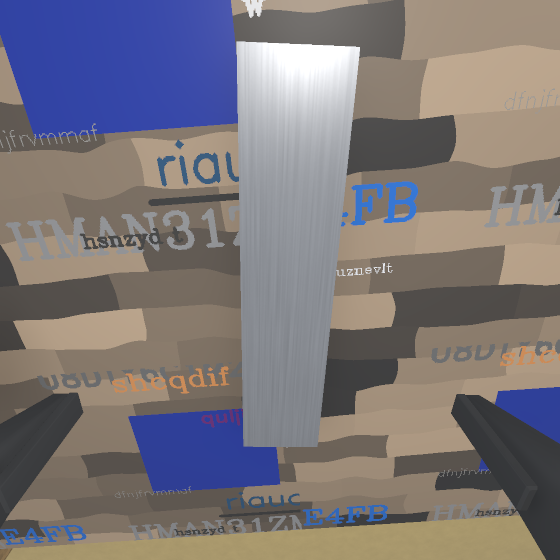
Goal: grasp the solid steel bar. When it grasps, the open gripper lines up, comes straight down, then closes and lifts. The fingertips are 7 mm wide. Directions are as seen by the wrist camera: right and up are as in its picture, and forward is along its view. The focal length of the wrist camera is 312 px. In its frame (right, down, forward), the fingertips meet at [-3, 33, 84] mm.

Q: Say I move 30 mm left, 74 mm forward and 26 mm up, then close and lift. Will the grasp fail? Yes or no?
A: Yes

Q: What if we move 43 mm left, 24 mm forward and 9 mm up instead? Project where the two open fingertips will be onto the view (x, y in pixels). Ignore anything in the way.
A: [0, 349] and [291, 351]

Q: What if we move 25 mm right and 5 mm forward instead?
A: [181, 395] and [530, 396]

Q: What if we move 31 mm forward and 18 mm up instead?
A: [135, 319] and [407, 321]

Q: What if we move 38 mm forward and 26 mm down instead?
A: [144, 431] and [399, 431]

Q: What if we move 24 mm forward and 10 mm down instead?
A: [126, 402] and [414, 403]
